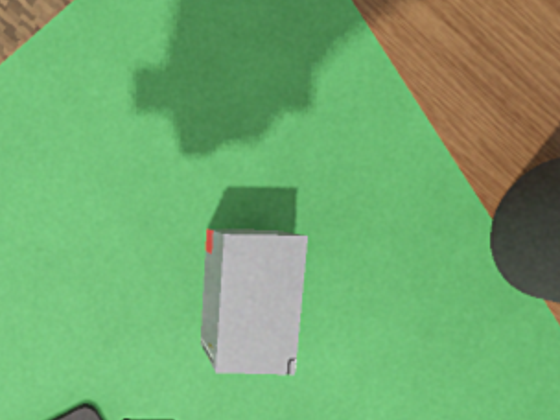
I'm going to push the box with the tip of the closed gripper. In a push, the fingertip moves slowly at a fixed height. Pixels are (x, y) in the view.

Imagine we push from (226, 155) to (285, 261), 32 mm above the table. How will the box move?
It slides, and turns clockwise by about 15° (seen from above).
